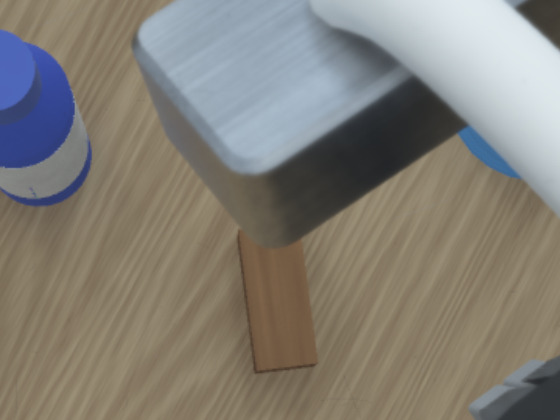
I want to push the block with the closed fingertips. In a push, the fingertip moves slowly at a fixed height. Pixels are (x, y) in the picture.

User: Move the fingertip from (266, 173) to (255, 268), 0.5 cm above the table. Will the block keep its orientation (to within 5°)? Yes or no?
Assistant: No

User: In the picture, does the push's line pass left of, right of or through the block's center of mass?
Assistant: Left of it

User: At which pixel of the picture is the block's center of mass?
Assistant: (276, 299)

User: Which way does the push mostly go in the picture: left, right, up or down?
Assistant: down
